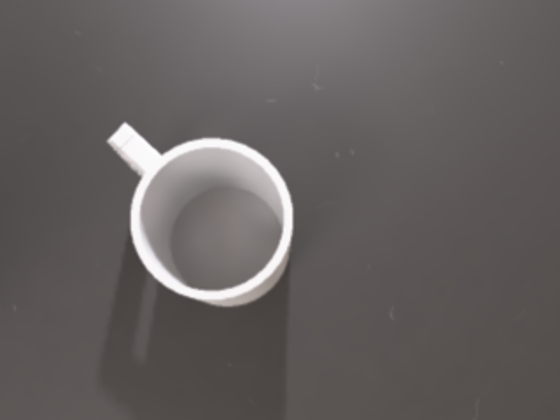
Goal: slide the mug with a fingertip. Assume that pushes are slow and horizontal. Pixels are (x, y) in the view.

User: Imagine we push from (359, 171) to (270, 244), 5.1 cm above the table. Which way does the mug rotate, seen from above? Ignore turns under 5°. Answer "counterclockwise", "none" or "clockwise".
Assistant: clockwise
